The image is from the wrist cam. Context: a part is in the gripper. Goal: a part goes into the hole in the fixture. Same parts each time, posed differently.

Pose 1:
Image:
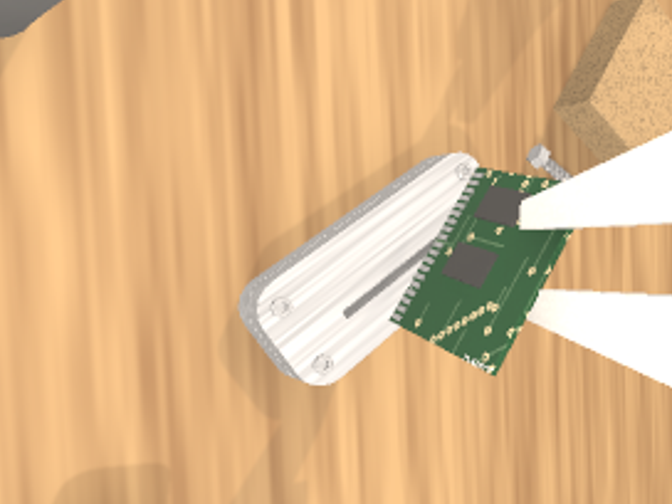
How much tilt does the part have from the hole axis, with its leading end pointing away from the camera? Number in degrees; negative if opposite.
0.3
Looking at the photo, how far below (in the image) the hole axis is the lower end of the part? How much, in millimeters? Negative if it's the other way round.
-5.0
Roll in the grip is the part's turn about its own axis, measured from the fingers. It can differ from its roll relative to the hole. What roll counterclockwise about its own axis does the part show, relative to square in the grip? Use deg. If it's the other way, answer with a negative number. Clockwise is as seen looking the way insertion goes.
-27.9
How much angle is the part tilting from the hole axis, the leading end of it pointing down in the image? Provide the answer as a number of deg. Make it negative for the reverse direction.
-10.0
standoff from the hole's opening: 16.5 mm

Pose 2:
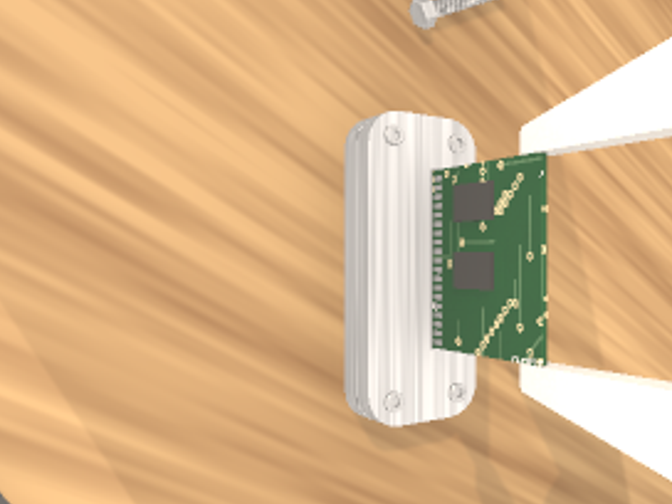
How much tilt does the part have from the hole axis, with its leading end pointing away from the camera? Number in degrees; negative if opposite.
0.0
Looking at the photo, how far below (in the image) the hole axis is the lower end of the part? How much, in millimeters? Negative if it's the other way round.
0.0
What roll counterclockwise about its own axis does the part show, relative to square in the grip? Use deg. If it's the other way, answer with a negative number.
0.0
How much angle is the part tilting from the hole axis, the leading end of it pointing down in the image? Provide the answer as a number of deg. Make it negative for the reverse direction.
0.0
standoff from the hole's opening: 0.1 mm
